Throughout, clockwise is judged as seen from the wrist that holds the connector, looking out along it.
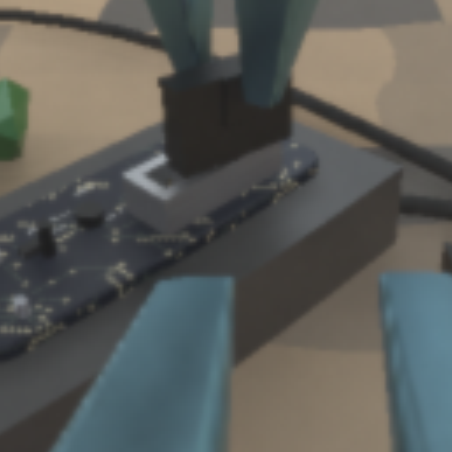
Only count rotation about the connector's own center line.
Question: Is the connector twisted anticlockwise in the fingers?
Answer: no
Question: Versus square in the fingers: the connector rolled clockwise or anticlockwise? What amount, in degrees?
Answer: clockwise, 20°
